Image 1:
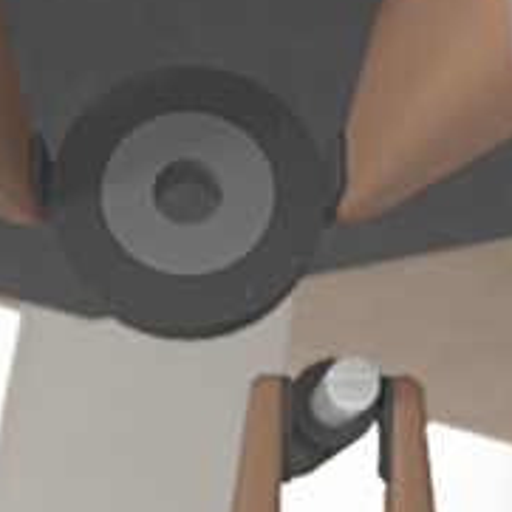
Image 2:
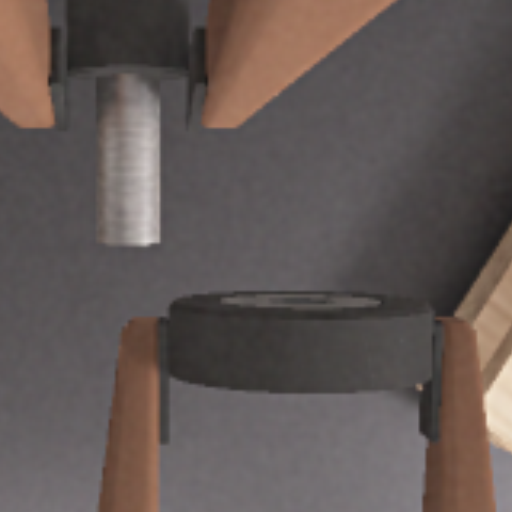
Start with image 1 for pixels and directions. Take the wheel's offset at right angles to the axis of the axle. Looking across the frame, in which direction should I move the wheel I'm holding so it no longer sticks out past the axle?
To the right.

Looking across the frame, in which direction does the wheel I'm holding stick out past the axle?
To the left.

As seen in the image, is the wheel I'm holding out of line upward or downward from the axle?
upward

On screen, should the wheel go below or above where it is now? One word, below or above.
below
